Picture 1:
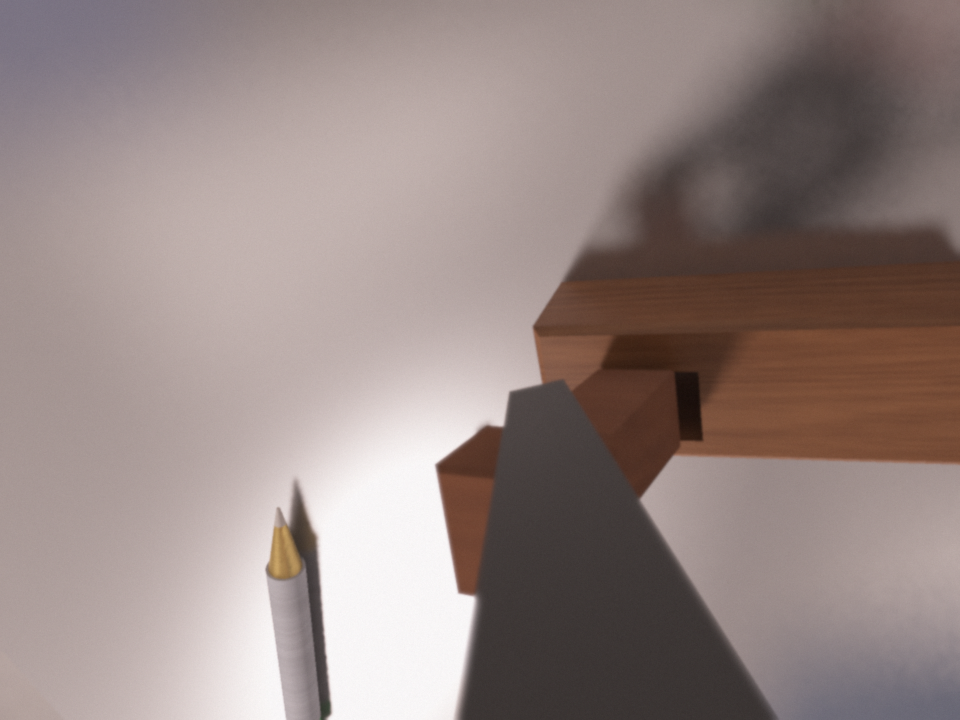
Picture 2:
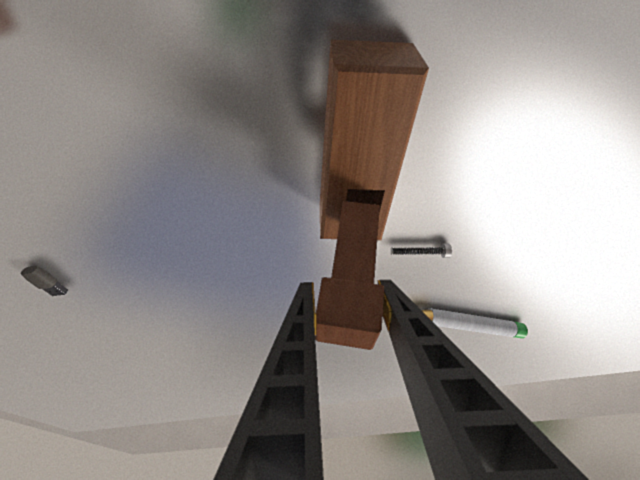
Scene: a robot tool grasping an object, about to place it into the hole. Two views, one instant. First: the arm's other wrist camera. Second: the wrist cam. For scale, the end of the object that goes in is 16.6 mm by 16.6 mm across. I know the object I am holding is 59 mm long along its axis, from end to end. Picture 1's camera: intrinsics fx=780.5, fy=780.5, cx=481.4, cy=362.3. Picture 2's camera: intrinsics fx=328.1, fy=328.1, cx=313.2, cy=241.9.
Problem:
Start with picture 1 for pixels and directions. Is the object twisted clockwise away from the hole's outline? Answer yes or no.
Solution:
No
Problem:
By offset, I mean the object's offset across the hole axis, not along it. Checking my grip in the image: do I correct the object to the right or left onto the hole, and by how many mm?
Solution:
Right, 4.1 mm
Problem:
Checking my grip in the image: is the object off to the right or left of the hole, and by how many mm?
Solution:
Left, 4.1 mm
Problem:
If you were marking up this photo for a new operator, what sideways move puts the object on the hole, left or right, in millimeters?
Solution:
Right, 4.1 mm
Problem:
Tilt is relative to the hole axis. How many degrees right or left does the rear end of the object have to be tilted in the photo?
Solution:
12° right.
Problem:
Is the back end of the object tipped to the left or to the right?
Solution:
left
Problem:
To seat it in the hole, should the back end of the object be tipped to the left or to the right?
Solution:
right
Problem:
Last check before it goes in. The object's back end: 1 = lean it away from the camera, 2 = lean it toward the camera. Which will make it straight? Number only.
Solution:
1
